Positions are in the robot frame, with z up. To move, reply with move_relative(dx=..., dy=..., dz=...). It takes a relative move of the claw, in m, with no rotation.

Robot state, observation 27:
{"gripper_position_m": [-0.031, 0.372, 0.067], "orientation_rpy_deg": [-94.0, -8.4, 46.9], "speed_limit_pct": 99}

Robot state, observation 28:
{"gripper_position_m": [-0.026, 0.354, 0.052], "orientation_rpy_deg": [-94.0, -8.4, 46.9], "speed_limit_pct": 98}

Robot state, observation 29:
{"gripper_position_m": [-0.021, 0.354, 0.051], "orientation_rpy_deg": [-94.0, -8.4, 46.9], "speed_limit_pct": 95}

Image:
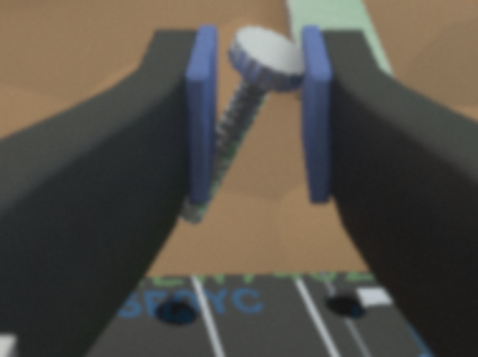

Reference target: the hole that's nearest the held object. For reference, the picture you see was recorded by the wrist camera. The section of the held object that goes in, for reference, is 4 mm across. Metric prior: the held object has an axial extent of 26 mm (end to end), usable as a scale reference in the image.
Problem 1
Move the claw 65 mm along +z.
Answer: move_relative(dx=0.000, dy=0.000, dz=0.065)
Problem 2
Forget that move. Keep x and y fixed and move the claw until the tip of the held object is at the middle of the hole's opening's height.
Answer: move_relative(dx=0.000, dy=0.000, dz=-0.012)
